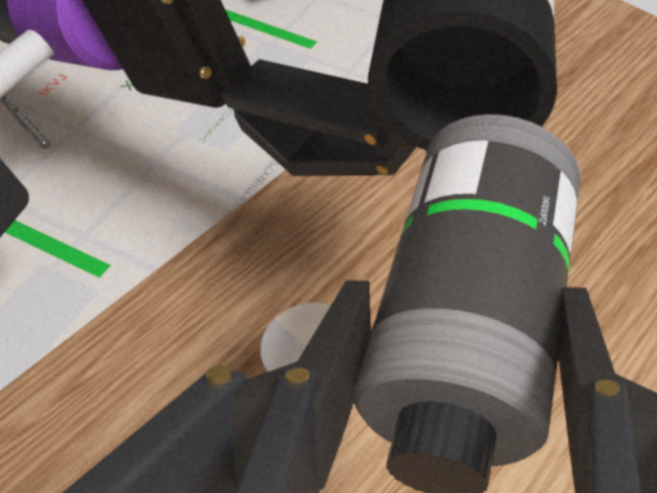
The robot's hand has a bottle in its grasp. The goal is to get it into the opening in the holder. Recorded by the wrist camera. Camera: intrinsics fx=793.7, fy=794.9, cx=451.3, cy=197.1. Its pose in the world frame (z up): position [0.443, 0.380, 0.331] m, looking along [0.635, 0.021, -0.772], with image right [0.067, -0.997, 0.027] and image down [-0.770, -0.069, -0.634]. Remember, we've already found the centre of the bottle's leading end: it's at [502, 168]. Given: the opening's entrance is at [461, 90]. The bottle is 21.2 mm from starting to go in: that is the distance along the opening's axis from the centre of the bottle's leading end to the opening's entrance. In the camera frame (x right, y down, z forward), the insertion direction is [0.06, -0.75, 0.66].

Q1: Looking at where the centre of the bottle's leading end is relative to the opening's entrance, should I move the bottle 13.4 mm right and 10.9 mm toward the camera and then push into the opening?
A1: No. That move goes the wrong way. Swing the bottle's rear end 8° right, pivoting on its leading end. Shift the bottle 13.4 mm left and 10.9 mm toward the camera. Then guide it straight in.
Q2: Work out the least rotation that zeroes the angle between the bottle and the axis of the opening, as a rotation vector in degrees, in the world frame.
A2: [0, 1, 8]
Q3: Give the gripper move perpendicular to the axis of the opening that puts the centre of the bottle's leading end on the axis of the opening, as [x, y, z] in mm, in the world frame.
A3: [0.3, 13.6, 10.7]
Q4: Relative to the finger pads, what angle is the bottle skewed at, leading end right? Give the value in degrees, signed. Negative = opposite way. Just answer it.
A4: 8
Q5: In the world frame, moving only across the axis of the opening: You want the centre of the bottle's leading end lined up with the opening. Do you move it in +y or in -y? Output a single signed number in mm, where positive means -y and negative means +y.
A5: -13.6
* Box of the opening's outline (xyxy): [383, 26, 540, 146]
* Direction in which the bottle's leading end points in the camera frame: [0.19, -0.74, 0.65]
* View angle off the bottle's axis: 47°
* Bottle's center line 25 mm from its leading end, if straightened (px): [500, 234]
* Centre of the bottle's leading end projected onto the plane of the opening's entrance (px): [503, 119]
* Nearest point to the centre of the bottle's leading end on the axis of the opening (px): [457, 139]
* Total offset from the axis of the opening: 17.3 mm
